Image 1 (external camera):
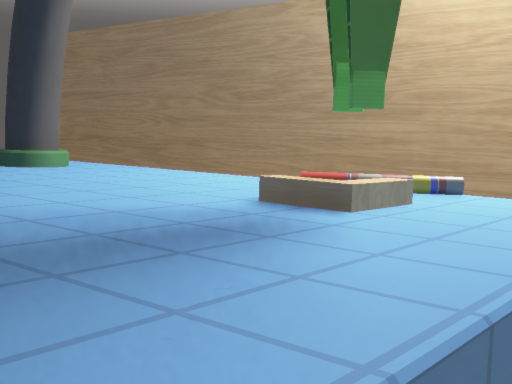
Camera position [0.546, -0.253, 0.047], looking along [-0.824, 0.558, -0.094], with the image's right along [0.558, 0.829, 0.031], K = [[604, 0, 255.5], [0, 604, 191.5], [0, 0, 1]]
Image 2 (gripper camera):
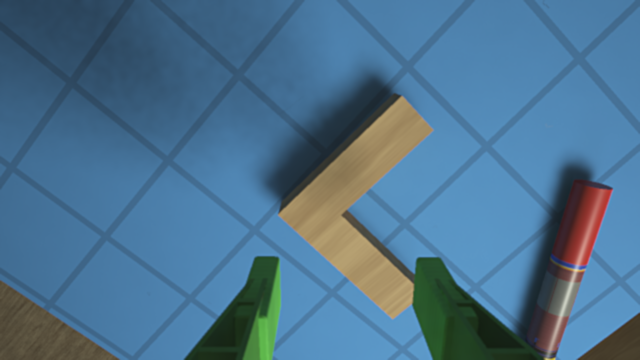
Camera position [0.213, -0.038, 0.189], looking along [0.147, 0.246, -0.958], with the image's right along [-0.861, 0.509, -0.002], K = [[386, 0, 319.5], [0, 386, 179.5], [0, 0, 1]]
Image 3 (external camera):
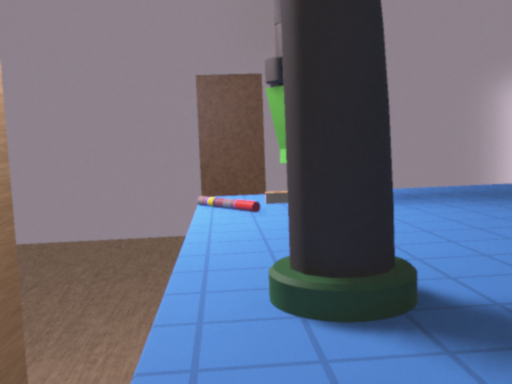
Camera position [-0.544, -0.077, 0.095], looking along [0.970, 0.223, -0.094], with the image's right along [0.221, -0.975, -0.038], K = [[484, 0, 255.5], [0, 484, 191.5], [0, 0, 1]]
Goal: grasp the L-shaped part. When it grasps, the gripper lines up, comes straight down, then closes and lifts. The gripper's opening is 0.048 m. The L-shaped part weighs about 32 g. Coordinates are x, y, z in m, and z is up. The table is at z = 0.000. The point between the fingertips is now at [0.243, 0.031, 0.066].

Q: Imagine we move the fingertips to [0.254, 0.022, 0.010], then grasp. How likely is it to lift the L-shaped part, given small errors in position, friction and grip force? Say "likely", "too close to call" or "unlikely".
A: too close to call
